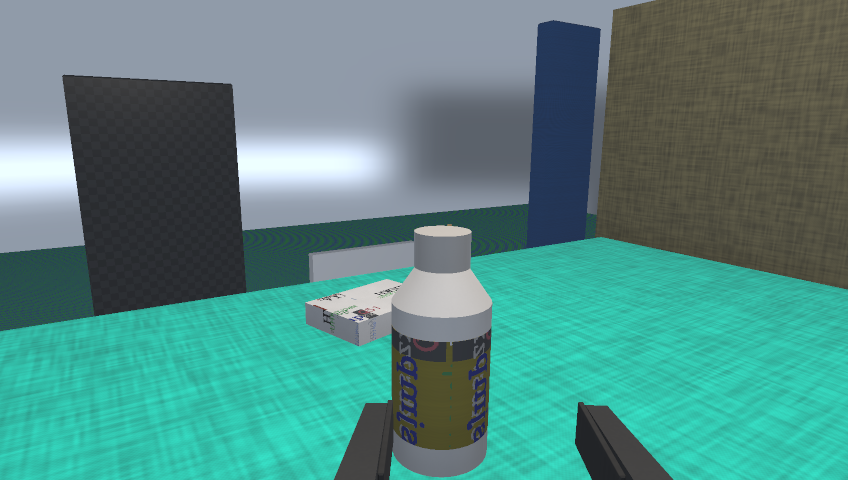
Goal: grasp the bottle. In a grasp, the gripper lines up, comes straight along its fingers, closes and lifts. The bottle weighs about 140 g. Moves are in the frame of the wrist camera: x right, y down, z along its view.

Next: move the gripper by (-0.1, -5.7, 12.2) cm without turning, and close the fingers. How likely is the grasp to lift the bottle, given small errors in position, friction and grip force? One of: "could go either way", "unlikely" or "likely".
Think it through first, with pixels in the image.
Open fingertips: (406, 207) and (496, 208)
Their height above the table: 13.0 cm
Way in: clear.
Between the pads: nothing. They close 0.7 cm to the side of it.
Answer: unlikely
